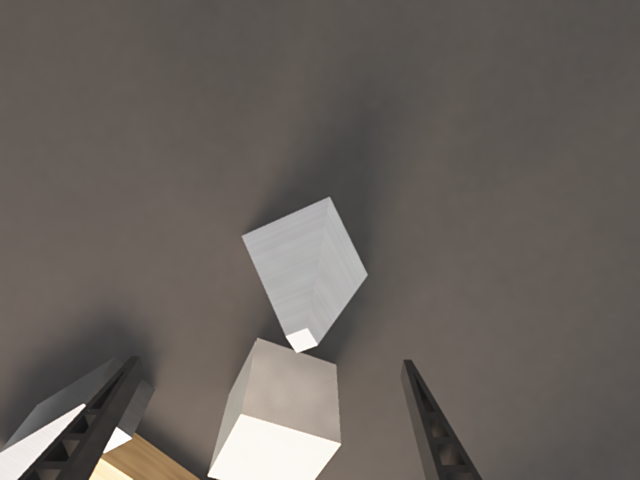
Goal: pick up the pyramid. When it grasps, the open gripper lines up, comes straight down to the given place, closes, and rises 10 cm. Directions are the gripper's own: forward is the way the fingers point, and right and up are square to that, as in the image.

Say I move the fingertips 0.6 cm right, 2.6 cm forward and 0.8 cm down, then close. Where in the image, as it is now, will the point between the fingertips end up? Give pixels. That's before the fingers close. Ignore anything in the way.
[293, 334]

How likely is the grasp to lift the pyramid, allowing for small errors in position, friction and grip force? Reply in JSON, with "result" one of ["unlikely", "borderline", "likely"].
{"result": "unlikely"}

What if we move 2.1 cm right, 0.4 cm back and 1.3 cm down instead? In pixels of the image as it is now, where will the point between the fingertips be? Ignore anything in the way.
[330, 402]

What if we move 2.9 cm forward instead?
[280, 315]

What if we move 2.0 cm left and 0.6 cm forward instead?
[220, 354]

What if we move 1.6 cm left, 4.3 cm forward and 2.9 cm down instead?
[252, 344]
